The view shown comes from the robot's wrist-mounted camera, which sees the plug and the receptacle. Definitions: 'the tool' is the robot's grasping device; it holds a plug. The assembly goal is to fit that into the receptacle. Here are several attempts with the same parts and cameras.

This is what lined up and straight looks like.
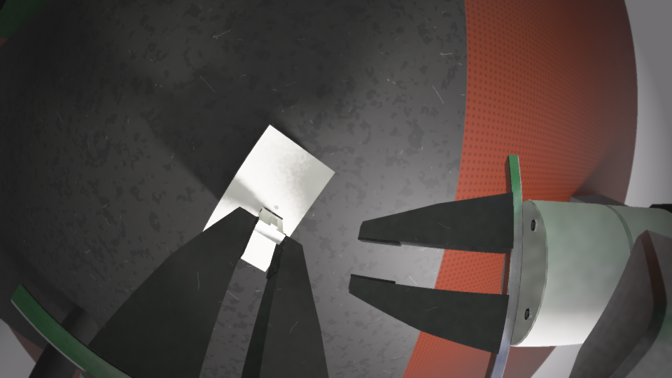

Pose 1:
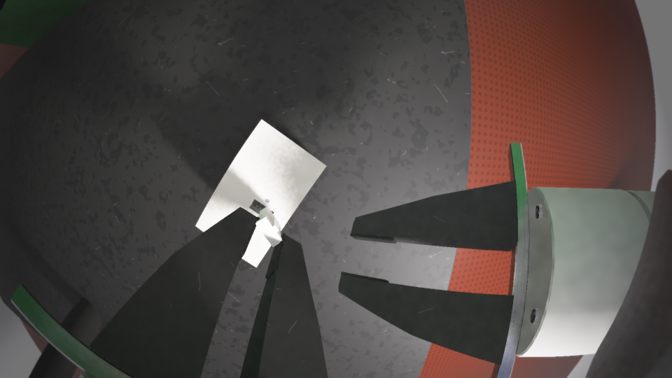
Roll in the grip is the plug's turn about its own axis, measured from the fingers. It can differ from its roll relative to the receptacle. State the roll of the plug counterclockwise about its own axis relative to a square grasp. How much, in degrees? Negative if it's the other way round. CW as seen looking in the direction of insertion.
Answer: -23

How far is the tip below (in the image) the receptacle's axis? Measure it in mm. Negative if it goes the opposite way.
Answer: 3.2

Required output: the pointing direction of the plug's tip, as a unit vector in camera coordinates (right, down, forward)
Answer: [-0.26, -0.22, 0.94]

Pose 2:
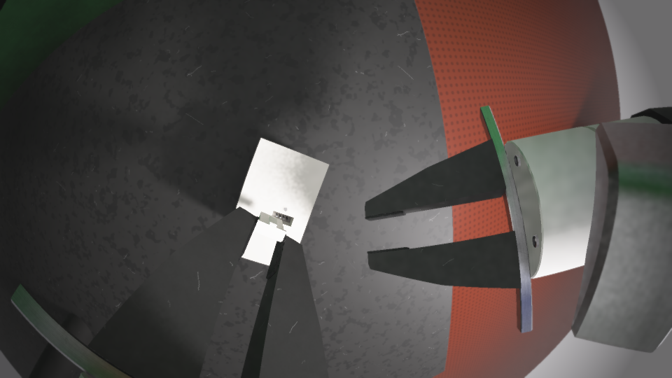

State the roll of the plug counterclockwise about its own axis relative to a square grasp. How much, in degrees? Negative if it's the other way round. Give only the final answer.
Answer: 10

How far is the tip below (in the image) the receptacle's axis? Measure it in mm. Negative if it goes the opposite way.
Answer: -2.6

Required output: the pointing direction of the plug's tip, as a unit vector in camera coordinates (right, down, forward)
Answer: [-0.29, -0.15, 0.94]

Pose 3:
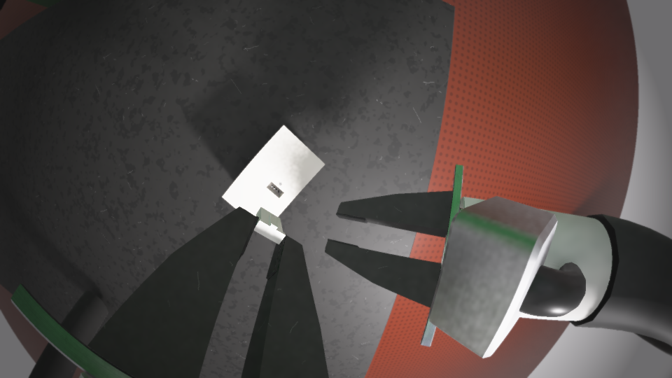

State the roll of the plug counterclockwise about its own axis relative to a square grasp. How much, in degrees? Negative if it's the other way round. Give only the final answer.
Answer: 0

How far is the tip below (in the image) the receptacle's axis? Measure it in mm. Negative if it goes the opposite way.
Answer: 2.2

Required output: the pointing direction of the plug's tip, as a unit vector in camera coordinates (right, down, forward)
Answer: [-0.32, -0.26, 0.91]

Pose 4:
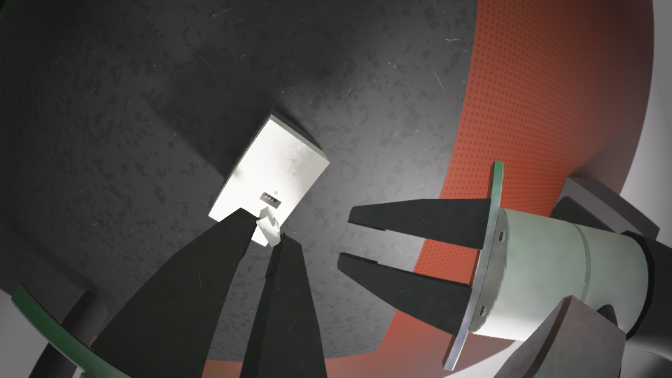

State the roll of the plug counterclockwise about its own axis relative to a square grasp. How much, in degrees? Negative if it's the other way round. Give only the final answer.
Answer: -28

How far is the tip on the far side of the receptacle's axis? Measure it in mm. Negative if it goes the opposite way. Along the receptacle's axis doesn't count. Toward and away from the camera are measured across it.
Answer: 0.3

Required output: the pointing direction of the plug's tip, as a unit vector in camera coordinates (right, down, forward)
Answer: [-0.26, -0.22, 0.94]

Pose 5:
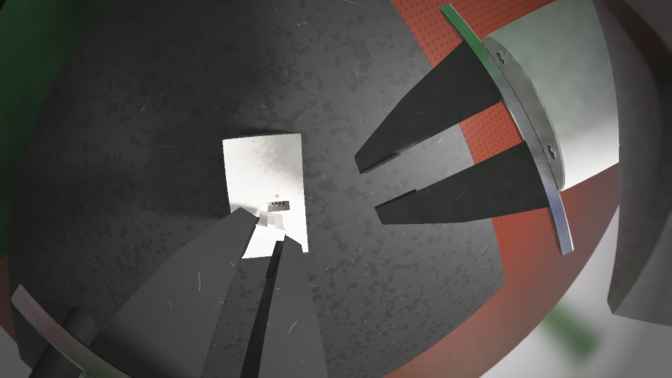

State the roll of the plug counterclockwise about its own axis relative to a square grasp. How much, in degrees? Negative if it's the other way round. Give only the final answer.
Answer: 22

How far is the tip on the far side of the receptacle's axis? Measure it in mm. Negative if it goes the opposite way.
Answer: 2.6

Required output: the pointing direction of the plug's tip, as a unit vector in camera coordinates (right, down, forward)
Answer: [-0.26, -0.26, 0.93]
